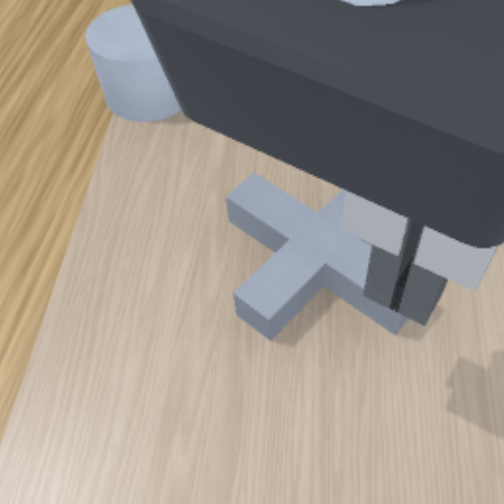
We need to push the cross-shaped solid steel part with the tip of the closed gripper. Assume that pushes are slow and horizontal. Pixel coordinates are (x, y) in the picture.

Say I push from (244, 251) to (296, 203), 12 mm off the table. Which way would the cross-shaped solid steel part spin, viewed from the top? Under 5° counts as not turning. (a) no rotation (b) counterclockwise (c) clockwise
c
